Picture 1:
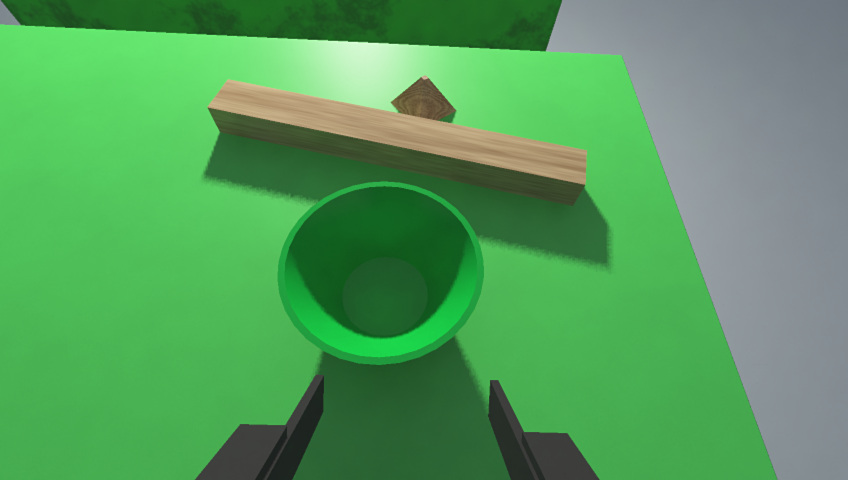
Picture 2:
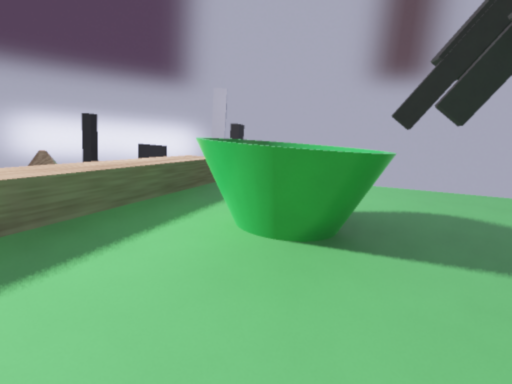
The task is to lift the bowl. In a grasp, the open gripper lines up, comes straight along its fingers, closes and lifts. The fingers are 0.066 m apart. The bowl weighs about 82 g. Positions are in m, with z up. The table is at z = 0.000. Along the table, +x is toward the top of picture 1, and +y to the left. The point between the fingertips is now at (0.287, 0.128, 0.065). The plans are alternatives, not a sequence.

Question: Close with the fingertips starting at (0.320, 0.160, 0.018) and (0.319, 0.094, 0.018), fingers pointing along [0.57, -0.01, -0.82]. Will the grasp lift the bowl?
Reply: No

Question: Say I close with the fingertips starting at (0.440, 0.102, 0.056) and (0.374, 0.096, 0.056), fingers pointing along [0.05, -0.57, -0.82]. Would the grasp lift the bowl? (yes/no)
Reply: no
